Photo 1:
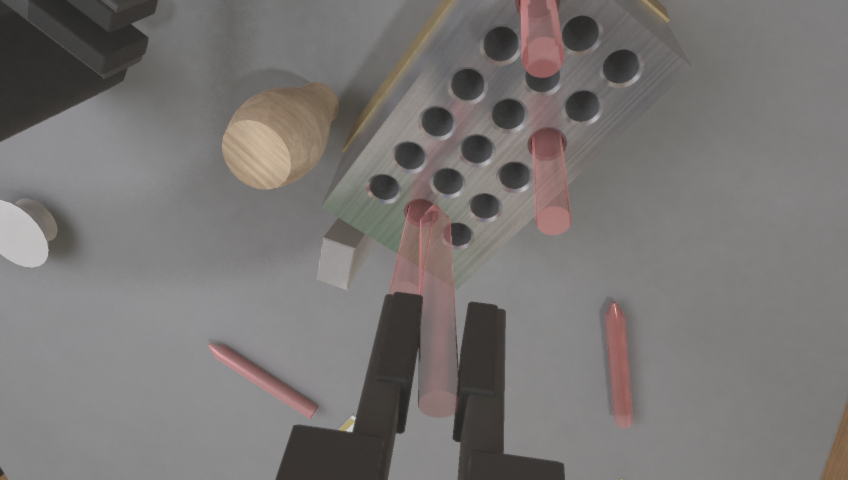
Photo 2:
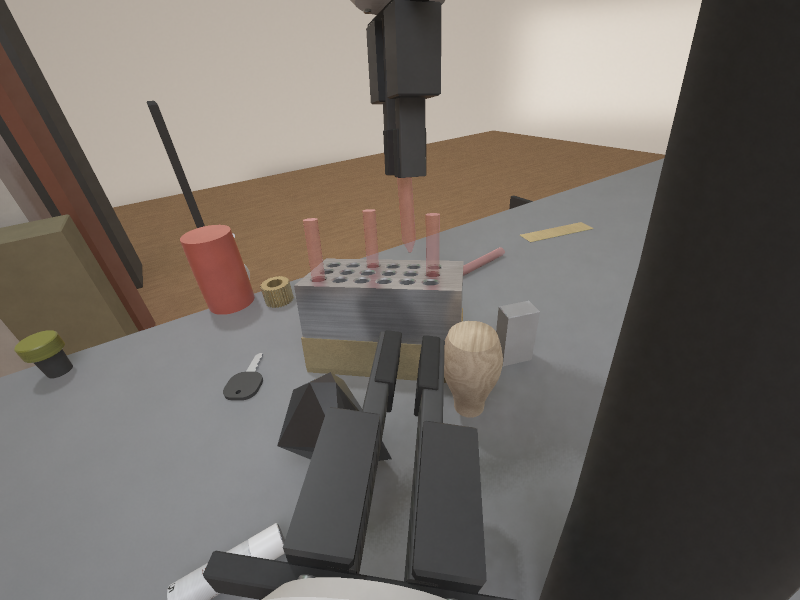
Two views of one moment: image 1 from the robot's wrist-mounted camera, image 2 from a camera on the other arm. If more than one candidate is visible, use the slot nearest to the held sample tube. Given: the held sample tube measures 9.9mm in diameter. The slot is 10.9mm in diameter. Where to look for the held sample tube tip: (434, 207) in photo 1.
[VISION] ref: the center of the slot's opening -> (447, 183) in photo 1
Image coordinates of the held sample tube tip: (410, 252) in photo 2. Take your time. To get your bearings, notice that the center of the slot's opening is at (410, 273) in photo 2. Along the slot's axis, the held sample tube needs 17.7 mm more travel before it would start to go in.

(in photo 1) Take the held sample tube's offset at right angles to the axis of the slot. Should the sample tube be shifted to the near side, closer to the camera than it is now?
No
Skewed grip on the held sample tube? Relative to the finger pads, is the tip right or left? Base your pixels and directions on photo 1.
Left
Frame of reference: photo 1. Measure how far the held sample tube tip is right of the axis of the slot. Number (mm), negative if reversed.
-3.1
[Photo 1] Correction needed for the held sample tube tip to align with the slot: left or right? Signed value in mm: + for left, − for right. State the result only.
-3.1
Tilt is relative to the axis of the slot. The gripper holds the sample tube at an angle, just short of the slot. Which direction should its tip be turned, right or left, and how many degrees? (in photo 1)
Right, 6.5 degrees
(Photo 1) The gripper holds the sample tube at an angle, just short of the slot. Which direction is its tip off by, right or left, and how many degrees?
Left, 6.5 degrees
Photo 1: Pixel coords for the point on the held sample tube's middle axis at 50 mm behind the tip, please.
(437, 313)
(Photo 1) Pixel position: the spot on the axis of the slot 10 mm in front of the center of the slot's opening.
(445, 198)
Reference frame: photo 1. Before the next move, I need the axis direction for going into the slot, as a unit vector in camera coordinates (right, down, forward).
[0.11, -0.61, 0.79]
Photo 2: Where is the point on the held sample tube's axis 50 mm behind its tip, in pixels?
(404, 179)
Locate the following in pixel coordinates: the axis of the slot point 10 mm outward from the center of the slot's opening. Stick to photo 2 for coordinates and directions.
(410, 260)
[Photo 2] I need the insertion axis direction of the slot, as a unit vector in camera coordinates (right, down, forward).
[0.04, 0.91, 0.40]
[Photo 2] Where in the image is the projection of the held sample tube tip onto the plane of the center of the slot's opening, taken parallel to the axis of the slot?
(410, 275)
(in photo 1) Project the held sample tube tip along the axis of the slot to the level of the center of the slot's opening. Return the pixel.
(439, 179)
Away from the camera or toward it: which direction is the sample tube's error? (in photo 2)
Toward the camera.
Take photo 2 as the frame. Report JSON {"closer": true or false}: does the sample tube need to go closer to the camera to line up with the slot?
{"closer": false}
